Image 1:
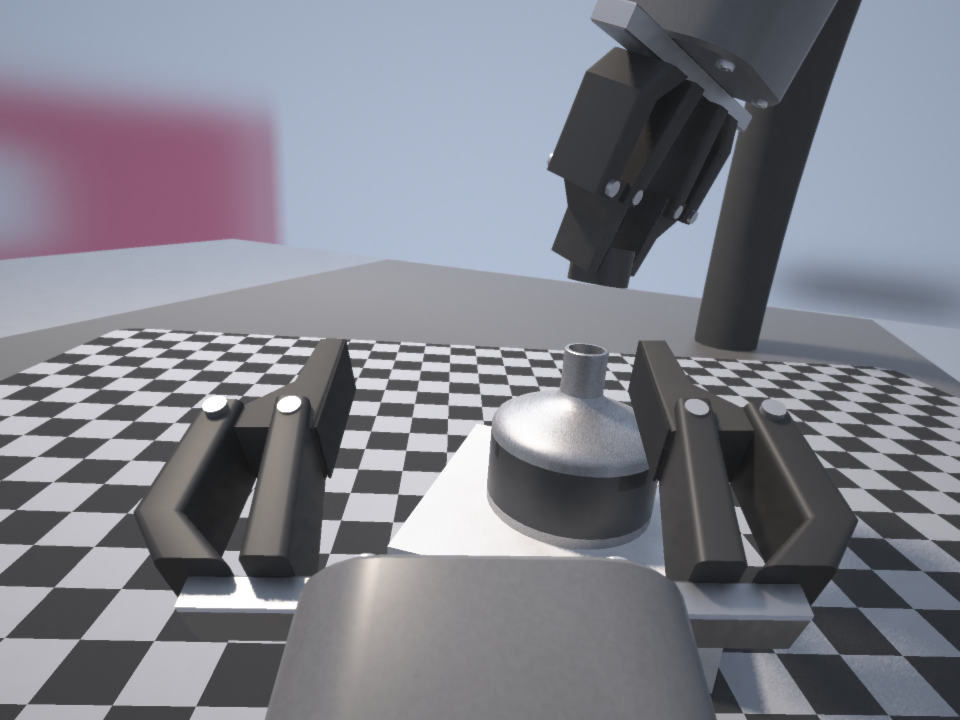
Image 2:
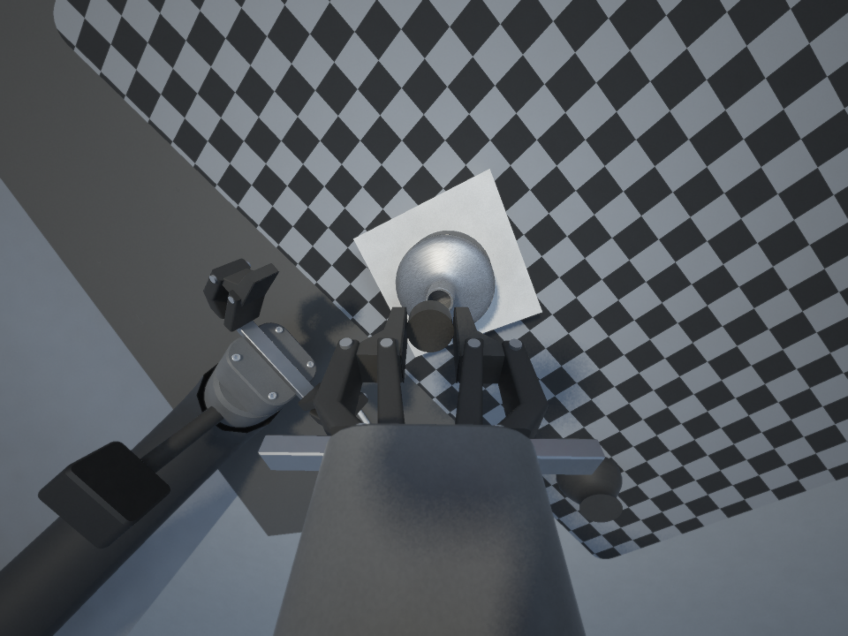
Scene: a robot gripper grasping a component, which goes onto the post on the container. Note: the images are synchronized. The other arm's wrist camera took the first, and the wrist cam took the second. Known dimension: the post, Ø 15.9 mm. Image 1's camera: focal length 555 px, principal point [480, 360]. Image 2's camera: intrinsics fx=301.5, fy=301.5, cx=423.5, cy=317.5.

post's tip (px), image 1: [586, 349]
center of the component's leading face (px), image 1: [596, 283]
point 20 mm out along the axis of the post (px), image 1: [593, 294]
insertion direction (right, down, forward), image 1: [-0.07, 0.95, 0.31]
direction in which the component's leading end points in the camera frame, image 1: [-0.16, 0.96, 0.22]
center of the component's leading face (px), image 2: [430, 320]
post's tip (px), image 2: [439, 301]
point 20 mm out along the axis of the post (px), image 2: [435, 314]
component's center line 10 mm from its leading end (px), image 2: [430, 329]
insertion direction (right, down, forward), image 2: [0.15, -0.36, 0.92]
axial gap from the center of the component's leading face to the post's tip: 24.5 mm
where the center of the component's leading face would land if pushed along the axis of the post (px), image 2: [435, 304]
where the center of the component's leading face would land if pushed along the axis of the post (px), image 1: [588, 351]

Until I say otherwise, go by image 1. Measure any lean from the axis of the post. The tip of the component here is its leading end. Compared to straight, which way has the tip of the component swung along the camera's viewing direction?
Toward the camera

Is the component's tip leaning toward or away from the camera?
It's leaning toward the camera.

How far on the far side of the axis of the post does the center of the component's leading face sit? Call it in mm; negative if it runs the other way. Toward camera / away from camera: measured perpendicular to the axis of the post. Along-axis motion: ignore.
-2.3

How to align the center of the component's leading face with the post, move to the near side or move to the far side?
far side

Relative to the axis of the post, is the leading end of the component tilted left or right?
left

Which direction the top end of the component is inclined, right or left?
It is inclined to the right.

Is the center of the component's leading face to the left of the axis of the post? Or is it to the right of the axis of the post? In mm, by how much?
right, 0.5 mm
